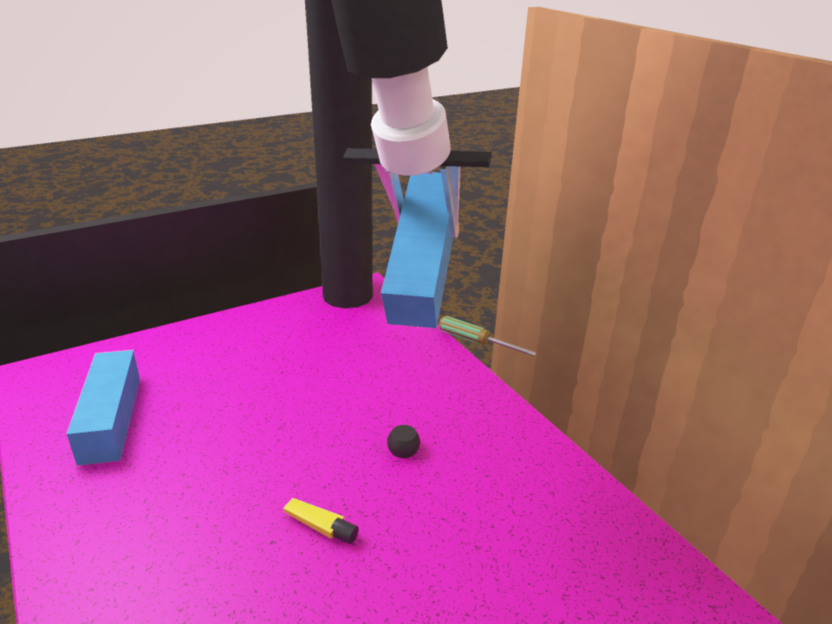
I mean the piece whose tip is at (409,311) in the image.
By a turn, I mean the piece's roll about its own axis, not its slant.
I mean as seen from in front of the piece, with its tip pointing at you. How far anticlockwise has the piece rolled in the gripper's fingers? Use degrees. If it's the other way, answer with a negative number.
-5
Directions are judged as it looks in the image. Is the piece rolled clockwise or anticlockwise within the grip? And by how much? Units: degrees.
5° clockwise
